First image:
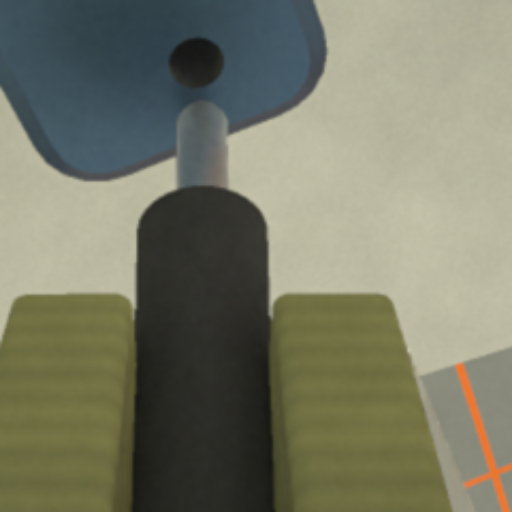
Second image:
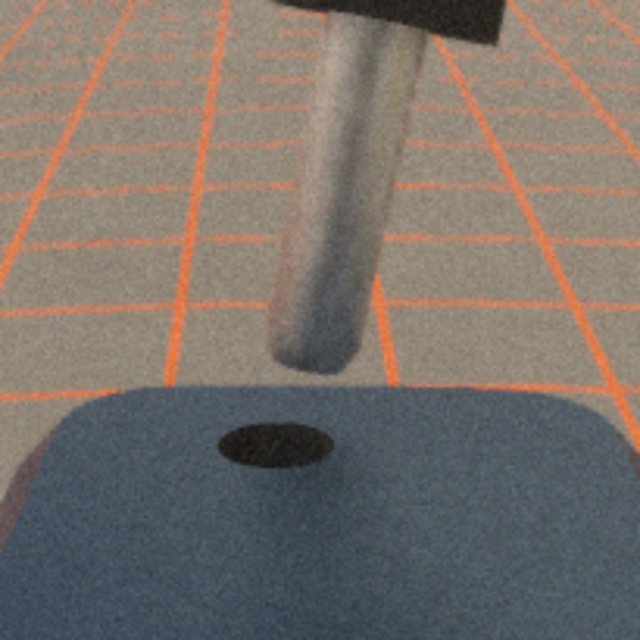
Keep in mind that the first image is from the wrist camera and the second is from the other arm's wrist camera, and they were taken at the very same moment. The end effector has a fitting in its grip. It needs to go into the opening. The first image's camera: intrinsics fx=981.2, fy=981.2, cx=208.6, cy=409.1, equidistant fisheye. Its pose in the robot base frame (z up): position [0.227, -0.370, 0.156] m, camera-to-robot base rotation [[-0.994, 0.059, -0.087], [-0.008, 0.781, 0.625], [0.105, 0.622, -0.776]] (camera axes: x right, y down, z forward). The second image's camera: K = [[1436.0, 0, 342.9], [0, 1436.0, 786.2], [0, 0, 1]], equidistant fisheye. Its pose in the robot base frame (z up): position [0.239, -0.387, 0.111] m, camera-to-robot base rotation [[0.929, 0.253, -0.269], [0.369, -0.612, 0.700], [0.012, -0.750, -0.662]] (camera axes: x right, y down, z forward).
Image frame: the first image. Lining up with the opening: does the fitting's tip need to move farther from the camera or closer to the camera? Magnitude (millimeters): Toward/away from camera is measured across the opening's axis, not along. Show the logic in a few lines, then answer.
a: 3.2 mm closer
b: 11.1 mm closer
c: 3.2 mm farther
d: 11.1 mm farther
The first image: tip at (202, 114), opening at (196, 63)
The second image: tip at (307, 364), opening at (275, 444)
Let g be the gap along the axis, d the offset away from the first image's camera, and s the offset to the right in the first image
s ≈ -0.7 mm
In the first image it looks 3.7 mm out along the axis: 0.4 g + 0.92 d + 0.01 s = 3.7
In the second image it looks 2.9 mm out along the axis: 0.92 g + 0.39 d + 0.06 s = 2.9
Solving: g = 1.8 mm, d = 3.2 mm
Answer: a
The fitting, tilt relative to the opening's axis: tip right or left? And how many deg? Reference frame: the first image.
10 degrees right
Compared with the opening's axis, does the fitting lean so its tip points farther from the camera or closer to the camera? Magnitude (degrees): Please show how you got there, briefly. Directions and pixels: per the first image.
Tip at (202, 114)
30 mm back along its center line: (203, 464)
If it were straight, that would be at (280, 383)
The difference has a component of 67.1 px farther from the camera
At about 14.19 px/mm, that's 67.1 / 14.19 = 4.7 mm
Its back end leans asin(4.7 / 30) = 9° that way, so its tip points closer to the camera
Answer: 9 degrees closer
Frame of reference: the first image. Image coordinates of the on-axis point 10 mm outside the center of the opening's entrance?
(215, 121)
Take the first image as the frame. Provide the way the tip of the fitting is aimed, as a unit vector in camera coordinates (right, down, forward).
[-0.01, -0.81, 0.59]
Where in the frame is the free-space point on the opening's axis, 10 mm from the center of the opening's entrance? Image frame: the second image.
(273, 164)
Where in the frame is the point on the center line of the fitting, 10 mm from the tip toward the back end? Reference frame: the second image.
(362, 96)
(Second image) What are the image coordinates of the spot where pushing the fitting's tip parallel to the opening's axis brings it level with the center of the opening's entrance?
(307, 410)
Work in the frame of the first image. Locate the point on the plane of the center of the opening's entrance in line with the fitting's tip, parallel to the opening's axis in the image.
(199, 104)
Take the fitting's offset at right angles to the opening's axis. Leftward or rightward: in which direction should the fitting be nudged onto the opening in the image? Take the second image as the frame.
Leftward
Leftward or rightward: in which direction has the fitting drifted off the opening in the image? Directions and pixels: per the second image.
Rightward
